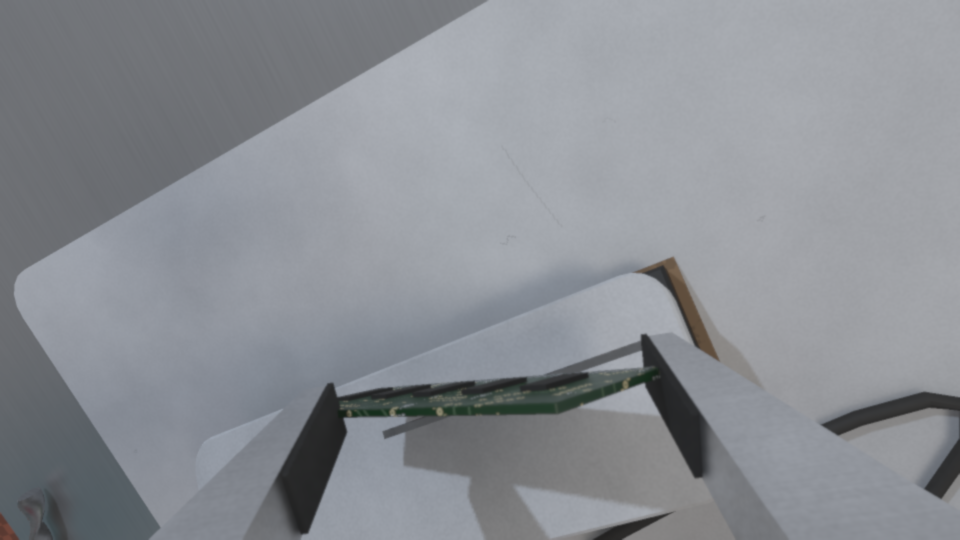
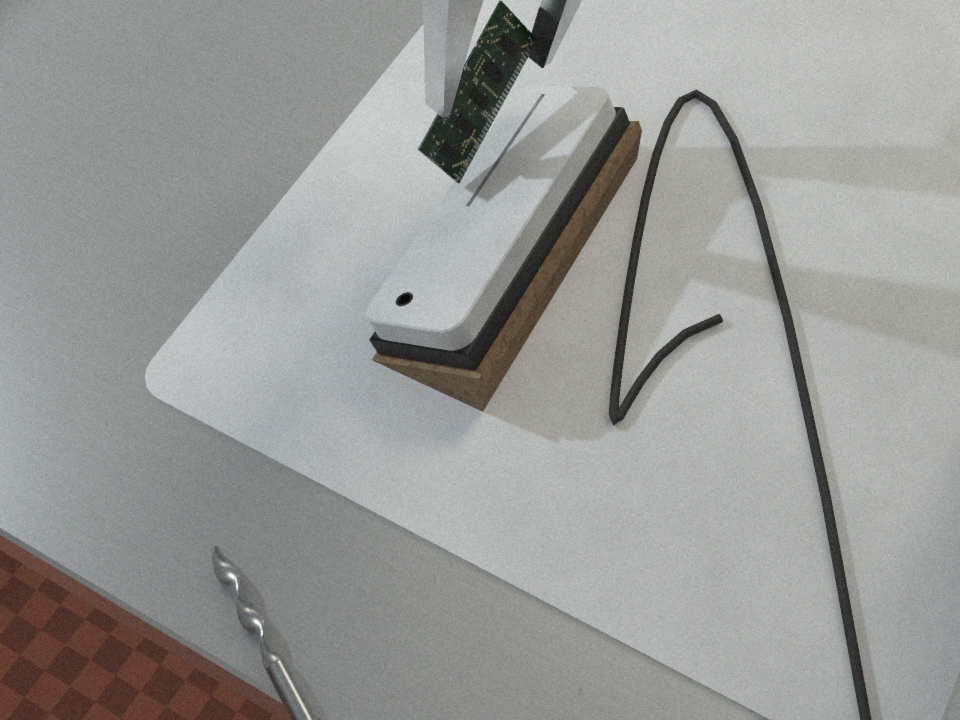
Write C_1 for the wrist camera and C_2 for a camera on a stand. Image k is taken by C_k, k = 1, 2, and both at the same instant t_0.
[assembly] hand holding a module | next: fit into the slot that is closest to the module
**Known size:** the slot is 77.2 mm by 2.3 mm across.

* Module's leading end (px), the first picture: [505, 381]
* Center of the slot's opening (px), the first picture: [507, 392]
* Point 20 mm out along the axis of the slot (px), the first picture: [474, 399]
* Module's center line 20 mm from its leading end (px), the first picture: [439, 398]
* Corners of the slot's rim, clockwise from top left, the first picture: [385, 430], [649, 337], [653, 346], [387, 438]
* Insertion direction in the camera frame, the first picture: [0.40, 0.12, 0.91]
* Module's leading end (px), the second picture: [497, 111]
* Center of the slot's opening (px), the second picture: [506, 148]
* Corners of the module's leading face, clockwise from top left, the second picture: [533, 42], [536, 43], [461, 180], [458, 179]
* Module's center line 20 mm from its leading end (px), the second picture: [475, 89]
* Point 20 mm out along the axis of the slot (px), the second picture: [490, 115]
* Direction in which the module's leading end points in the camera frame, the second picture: [0.51, 0.35, 0.79]
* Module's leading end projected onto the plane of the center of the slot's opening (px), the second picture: [510, 138]
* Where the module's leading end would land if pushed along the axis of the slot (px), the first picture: [530, 377]

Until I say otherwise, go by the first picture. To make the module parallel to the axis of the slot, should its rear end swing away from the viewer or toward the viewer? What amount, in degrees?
21° toward

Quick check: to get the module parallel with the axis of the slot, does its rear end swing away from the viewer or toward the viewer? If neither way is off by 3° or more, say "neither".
Toward

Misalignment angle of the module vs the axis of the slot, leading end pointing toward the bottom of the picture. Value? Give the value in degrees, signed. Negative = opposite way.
-3

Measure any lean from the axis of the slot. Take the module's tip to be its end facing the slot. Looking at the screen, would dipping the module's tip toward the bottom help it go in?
Yes

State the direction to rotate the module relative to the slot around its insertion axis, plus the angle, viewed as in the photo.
counterclockwise, 13°

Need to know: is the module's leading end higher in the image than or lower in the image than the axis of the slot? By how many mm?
2.5 mm higher

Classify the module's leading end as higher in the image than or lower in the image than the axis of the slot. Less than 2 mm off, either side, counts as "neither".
Higher

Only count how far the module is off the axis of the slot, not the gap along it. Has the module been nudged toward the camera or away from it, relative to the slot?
Toward it

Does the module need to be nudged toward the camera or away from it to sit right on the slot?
Away from it

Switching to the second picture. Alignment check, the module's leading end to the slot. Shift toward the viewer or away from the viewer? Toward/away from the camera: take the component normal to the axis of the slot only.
Toward

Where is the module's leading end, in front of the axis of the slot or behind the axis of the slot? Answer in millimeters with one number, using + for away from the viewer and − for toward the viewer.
6.1

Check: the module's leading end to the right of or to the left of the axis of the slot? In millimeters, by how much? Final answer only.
3.7 mm right

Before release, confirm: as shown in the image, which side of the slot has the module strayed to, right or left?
Right
